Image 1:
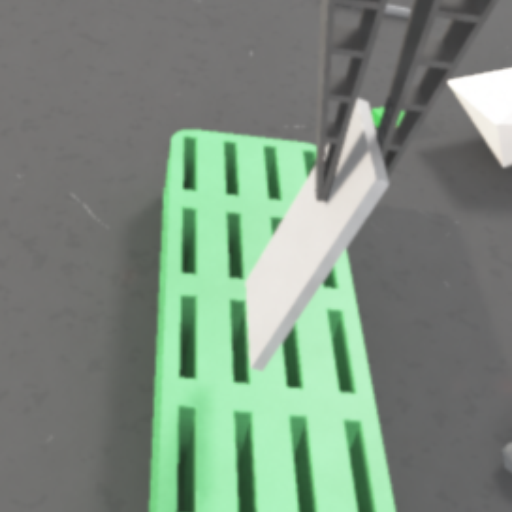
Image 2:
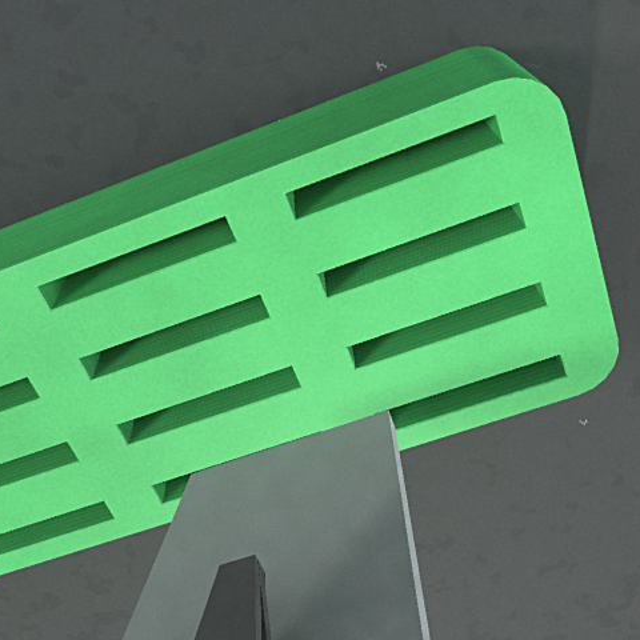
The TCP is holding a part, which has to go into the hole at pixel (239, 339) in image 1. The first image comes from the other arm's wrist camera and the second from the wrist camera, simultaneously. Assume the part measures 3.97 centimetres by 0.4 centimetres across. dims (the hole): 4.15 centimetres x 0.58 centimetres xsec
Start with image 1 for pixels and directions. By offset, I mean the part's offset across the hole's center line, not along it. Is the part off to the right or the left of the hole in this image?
The right

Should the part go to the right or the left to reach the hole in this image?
The left

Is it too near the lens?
Yes

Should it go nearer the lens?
No

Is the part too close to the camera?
Yes.

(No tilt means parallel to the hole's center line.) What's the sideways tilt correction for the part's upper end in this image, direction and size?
Left, 15°
